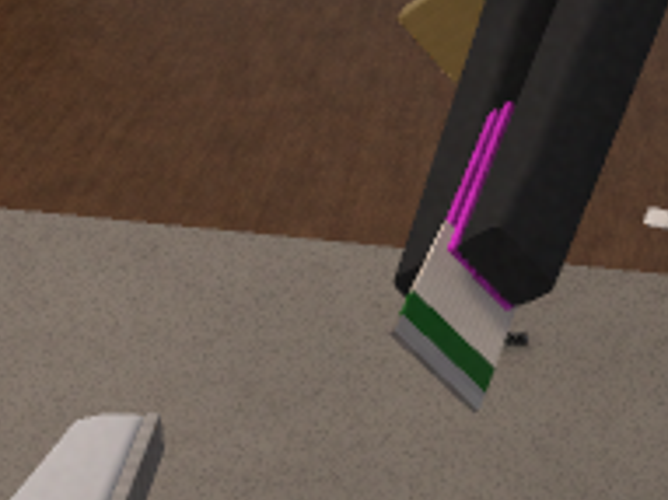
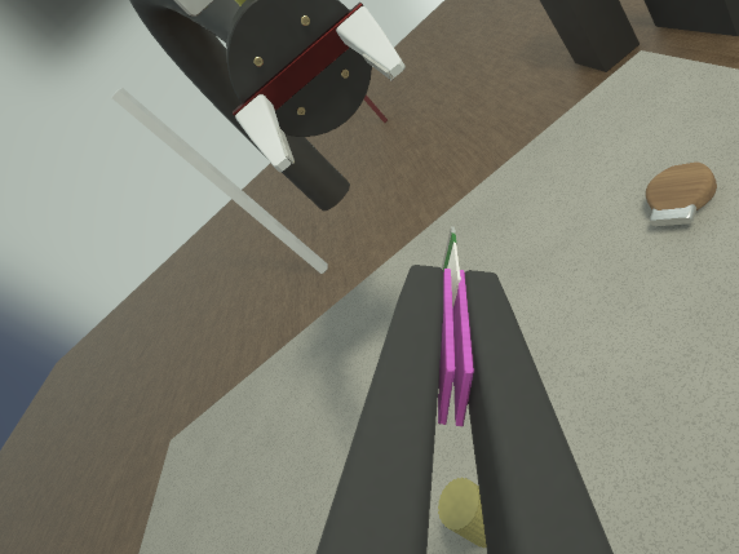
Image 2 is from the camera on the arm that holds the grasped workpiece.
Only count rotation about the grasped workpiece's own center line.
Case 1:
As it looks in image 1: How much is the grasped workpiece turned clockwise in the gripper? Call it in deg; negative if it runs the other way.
-5
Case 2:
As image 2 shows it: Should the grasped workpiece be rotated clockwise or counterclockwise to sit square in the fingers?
Counterclockwise
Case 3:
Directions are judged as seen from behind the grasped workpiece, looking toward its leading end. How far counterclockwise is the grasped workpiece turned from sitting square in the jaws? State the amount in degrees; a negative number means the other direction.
-5
